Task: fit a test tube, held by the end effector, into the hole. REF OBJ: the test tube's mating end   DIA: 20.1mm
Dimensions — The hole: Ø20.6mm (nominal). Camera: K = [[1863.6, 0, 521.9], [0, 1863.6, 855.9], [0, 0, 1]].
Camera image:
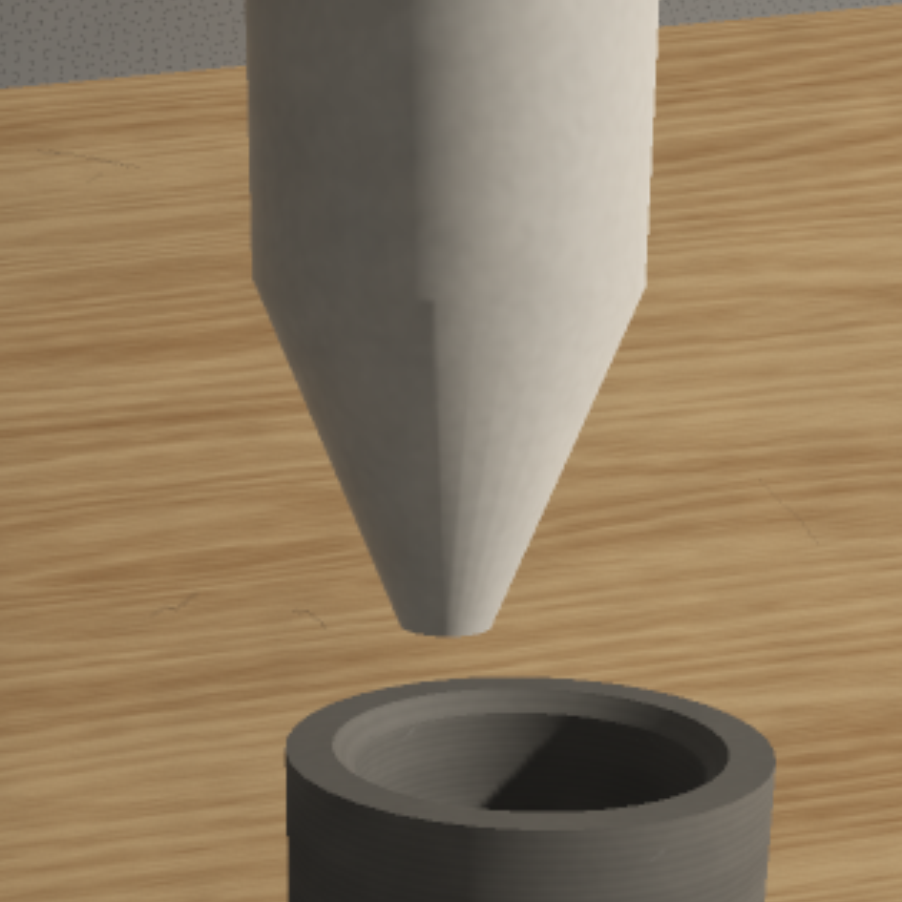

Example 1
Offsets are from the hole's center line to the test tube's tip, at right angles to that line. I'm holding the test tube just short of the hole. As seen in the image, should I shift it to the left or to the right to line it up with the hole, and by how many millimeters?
To the right, 5.0 mm

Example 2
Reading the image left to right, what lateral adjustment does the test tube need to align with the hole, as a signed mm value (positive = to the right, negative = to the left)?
+5.0 mm

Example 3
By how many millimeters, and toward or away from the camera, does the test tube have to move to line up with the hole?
3.8 mm away from the camera.

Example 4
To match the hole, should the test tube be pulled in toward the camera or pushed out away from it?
Pushed out

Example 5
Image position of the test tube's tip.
(445, 625)

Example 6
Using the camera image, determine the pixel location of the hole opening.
(530, 744)

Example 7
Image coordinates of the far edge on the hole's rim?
(528, 694)

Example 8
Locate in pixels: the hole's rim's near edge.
(533, 804)

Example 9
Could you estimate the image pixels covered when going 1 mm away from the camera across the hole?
5.3

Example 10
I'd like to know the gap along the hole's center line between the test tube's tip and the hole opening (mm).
8.0 mm

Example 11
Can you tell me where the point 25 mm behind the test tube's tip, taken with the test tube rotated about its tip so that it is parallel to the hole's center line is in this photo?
(451, 136)

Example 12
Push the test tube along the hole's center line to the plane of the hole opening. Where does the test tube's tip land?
(443, 763)
